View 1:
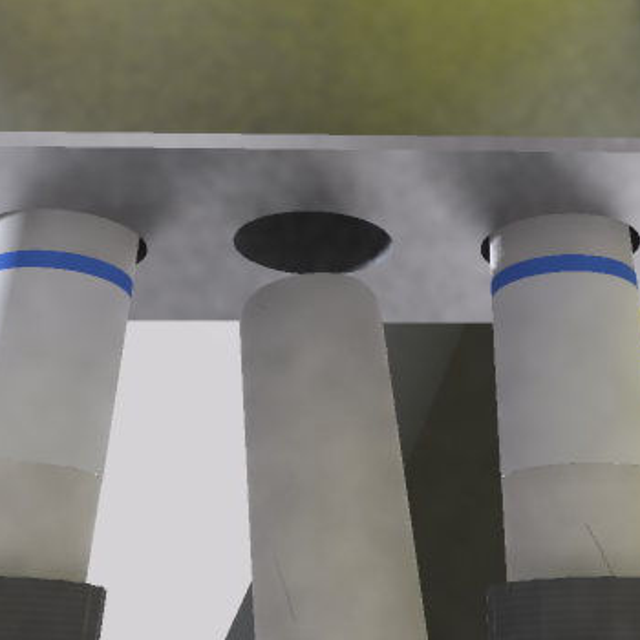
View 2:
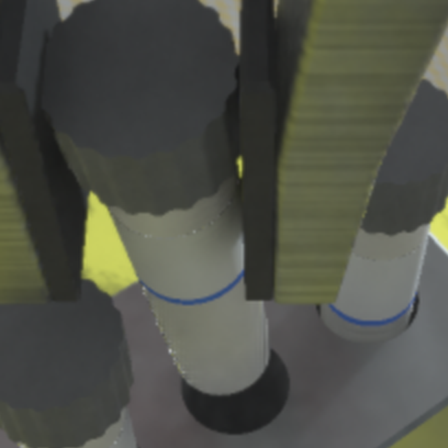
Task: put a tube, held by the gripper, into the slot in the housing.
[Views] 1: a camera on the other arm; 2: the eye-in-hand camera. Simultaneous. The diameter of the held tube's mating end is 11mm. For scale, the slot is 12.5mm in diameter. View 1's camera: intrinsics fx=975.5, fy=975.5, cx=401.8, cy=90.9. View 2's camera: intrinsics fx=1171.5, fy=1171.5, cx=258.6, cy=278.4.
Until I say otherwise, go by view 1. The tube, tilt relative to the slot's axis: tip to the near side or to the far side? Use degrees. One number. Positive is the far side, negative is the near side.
5
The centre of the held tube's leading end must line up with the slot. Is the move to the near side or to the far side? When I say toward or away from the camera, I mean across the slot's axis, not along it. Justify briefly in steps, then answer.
View 1: tip at (309, 302), slot at (313, 245)
View 2: tip at (222, 350), slot at (235, 384)
Let g be the gap along the axis, d the offset away from view 1's camera, and s the offset to the right in view 1
s ≈ -0.1 mm
In view 1 it looks 4.4 mm out along the axis: 0.92 g + 0.39 d = 4.4
In view 2 it looks 3.9 mm out along the axis: 0.44 g + 0.79 d - 0.44 s = 3.9
Solving: g = 3.6 mm, d = 2.9 mm
Answer: near side
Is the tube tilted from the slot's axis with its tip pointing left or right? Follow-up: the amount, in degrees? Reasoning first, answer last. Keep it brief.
Tip at (309, 302)
20 mm back along its center line: (335, 579)
If it were straight, that would be at (294, 586)
The difference has a component of 40.8 px right
At about 14.96 px/mm, that's 40.8 / 14.96 = 2.7 mm
Its tail end leans asin(2.7 / 20) = 8° that way, so its tip points left
Answer: 8 degrees left
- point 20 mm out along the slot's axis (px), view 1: (299, 522)
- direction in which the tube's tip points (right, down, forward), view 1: [-0.15, -0.79, 0.59]
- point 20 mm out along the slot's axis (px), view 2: (231, 296)
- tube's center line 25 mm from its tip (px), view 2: (196, 263)
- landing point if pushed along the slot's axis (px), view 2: (223, 364)
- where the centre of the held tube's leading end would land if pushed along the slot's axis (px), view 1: (311, 259)
